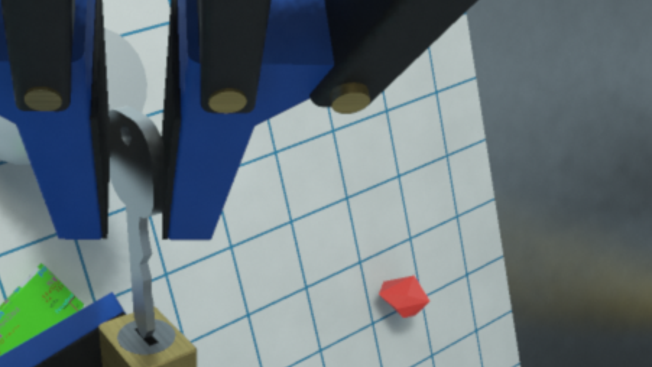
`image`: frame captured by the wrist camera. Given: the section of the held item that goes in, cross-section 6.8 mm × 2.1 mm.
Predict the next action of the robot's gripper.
It's lined up and straight, so guide it straight in.

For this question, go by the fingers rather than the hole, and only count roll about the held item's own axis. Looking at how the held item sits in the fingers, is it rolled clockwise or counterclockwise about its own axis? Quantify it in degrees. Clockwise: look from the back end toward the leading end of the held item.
Counterclockwise, 28°

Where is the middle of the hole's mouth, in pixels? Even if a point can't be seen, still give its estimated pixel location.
(146, 335)

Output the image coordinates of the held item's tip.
(145, 334)

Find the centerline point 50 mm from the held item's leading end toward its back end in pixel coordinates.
(132, 118)

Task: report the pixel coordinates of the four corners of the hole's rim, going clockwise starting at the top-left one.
(133, 329), (143, 325), (159, 342), (149, 346)

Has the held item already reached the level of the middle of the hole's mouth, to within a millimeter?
Yes

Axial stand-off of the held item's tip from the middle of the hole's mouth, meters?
0.000 m

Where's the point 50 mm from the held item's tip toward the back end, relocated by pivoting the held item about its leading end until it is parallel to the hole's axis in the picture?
(132, 118)

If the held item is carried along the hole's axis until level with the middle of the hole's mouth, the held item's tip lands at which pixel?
(145, 335)
